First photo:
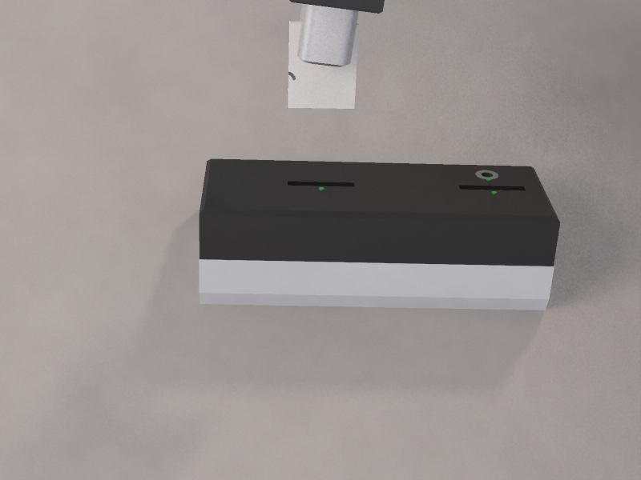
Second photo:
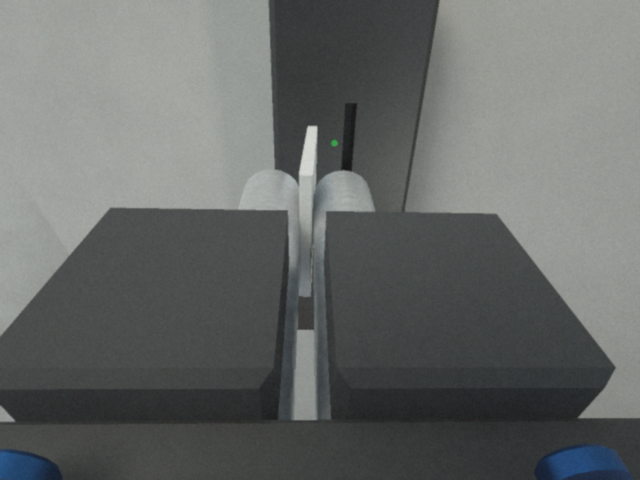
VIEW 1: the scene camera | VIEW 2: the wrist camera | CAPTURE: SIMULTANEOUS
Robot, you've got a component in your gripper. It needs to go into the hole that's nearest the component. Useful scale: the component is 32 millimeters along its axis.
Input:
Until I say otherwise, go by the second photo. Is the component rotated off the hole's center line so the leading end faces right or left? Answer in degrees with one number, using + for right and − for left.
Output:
2
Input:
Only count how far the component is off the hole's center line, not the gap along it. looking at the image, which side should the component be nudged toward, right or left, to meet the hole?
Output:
right
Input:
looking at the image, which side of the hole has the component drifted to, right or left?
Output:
left
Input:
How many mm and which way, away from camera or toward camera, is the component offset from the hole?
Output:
4.5 mm toward the camera.
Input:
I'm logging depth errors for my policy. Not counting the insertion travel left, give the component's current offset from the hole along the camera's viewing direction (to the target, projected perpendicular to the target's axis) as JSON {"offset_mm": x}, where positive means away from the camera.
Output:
{"offset_mm": -4.5}
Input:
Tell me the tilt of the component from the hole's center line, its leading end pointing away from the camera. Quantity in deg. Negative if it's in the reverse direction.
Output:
1
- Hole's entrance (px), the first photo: (321,183)
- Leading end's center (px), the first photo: (321,107)
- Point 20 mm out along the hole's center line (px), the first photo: (323,136)
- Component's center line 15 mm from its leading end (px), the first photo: (322,68)
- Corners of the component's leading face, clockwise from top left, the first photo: (287,106), (354,107), (354,109), (287,108)
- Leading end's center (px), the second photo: (311,176)
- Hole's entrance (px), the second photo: (348,143)
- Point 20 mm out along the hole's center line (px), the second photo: (354,162)
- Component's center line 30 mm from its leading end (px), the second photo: (305,235)
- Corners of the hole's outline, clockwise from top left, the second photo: (345,102), (357,103), (351,179), (340,179)
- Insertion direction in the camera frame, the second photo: [-0.03, -0.51, 0.86]
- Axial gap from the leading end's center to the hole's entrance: 36.2 mm
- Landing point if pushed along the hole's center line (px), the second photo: (311,137)
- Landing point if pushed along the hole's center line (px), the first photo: (317,197)
